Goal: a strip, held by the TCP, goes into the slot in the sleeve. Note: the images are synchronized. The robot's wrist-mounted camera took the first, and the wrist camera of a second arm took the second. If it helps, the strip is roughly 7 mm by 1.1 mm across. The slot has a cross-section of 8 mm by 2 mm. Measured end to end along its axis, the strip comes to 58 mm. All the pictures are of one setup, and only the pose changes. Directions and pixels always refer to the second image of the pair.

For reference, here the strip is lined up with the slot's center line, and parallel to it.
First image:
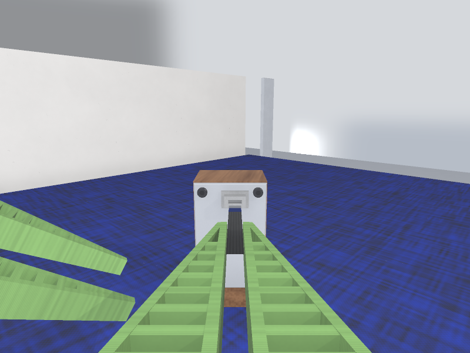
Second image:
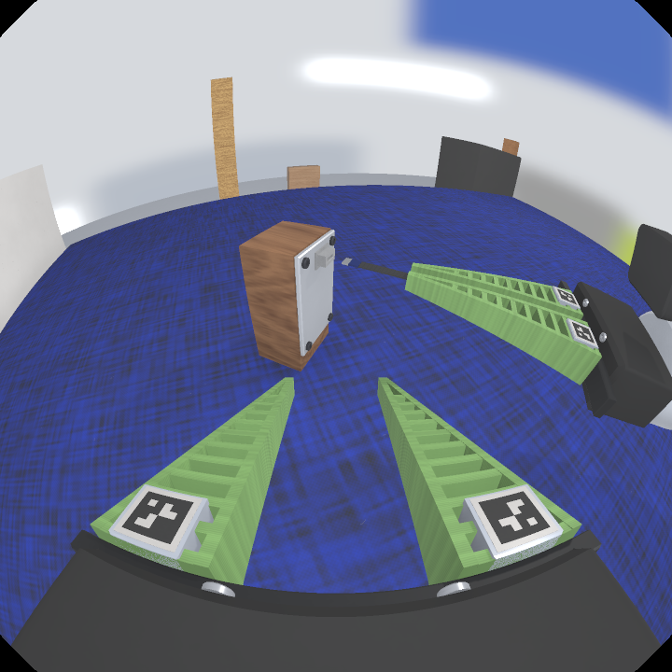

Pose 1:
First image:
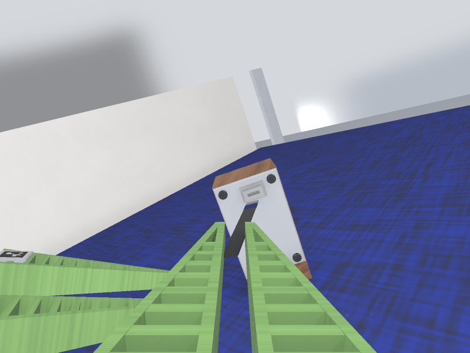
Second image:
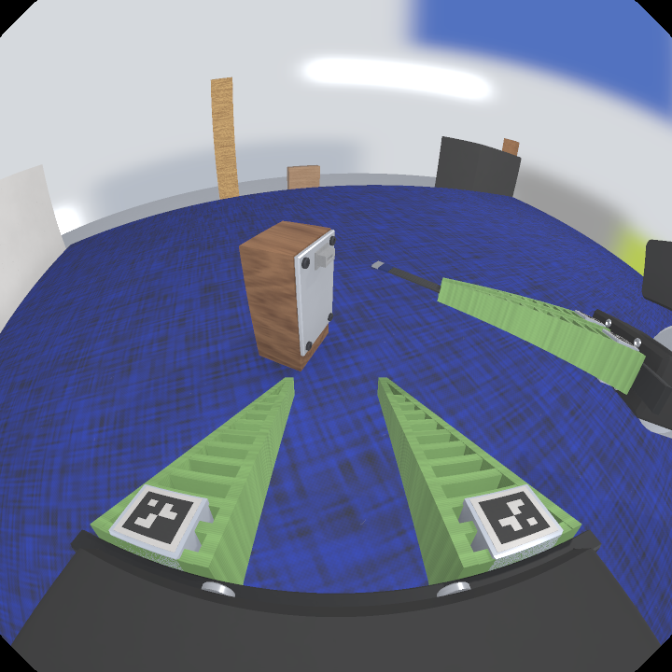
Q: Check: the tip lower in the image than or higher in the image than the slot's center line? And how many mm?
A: 2.4 mm higher
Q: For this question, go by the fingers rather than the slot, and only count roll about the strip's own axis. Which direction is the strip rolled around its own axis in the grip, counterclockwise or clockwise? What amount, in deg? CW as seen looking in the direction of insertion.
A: 19 degrees counterclockwise
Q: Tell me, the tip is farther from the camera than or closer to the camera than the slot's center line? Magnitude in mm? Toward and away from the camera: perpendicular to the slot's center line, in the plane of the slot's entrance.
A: 2.7 mm closer
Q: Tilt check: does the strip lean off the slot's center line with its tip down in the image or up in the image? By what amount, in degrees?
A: 6 degrees up

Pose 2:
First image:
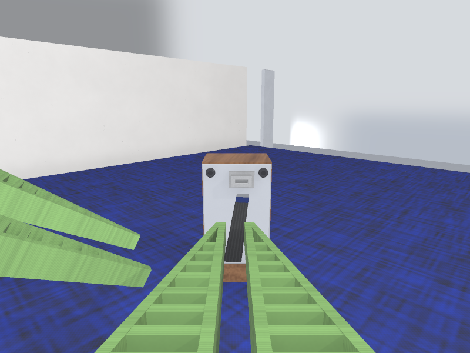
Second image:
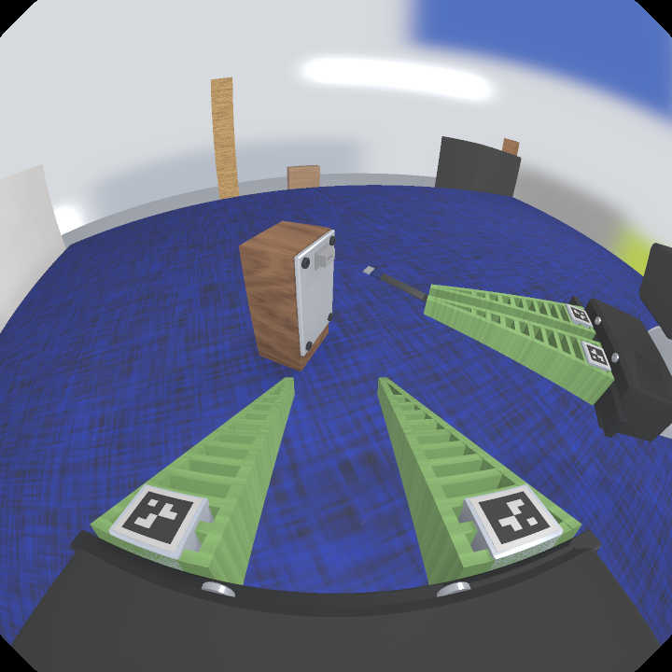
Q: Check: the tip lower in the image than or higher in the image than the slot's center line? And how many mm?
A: 1.6 mm lower
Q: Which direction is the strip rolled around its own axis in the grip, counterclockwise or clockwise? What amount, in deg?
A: 0 degrees
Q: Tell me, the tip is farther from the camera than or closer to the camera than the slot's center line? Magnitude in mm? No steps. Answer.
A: 1.2 mm farther
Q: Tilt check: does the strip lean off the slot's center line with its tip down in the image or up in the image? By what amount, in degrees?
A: 11 degrees up

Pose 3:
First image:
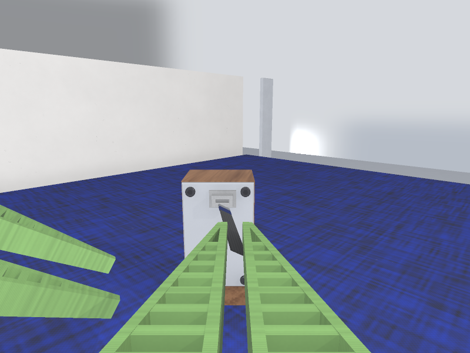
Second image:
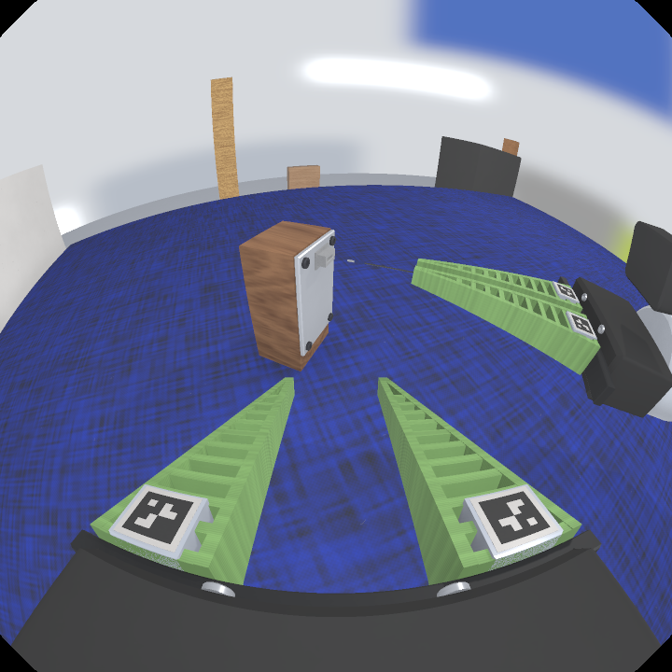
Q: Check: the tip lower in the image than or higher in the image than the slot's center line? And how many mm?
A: 0.7 mm higher
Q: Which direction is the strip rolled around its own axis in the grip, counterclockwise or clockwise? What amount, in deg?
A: 28 degrees clockwise
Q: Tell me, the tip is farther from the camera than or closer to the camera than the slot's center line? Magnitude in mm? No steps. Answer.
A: 1.1 mm farther
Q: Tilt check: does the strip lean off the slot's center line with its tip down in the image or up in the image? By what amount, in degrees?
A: 4 degrees down

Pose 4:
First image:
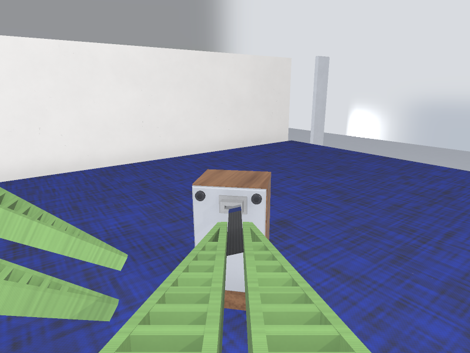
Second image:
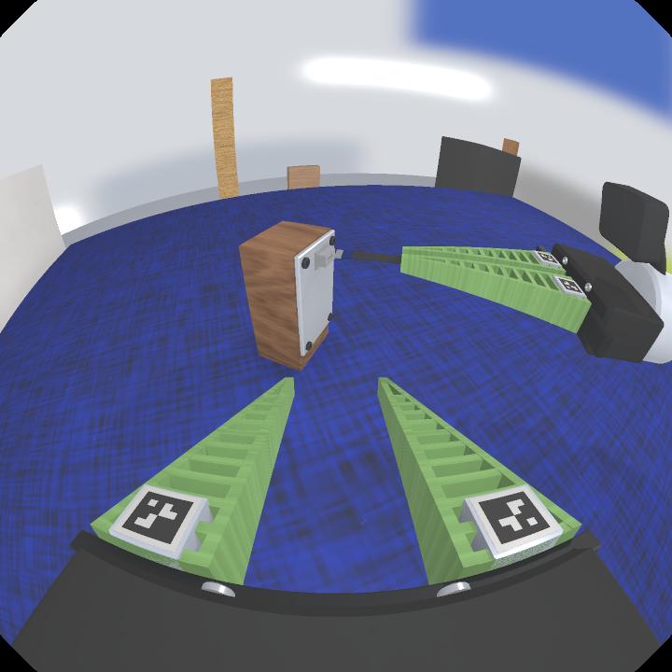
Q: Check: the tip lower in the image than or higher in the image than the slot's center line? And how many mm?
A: 3.0 mm higher
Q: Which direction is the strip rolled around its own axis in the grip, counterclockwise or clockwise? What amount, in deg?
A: 13 degrees counterclockwise
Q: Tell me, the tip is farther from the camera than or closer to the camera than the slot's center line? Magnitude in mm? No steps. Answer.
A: 1.4 mm farther
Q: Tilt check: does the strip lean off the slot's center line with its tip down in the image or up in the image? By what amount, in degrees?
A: 8 degrees down

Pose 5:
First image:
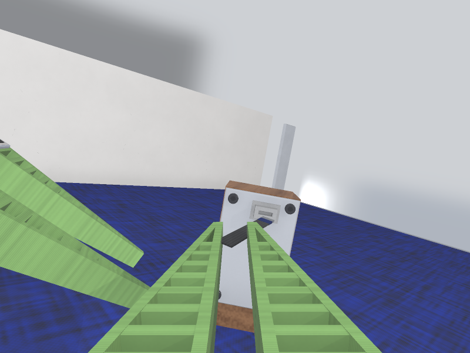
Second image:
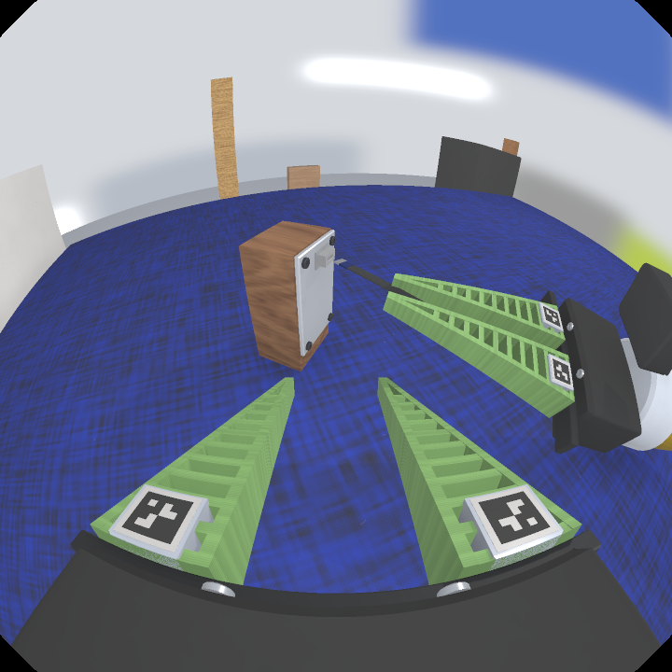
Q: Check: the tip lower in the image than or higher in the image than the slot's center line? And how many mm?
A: 0.7 mm lower
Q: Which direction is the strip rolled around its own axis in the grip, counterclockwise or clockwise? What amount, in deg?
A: 15 degrees clockwise
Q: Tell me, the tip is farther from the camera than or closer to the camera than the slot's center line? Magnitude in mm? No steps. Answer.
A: 2.6 mm farther
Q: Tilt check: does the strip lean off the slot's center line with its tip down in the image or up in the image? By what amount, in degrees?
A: 11 degrees up
